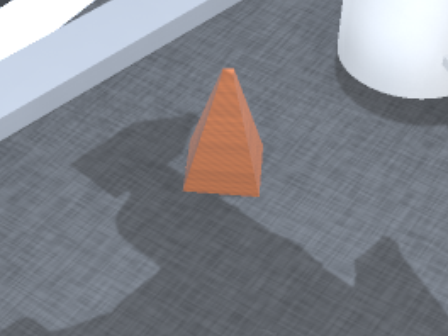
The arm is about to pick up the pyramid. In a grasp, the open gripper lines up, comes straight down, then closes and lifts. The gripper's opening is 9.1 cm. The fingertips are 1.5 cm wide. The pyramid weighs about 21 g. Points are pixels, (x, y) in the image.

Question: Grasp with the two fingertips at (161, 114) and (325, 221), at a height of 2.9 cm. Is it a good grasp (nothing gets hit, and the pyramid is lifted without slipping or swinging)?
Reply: No.
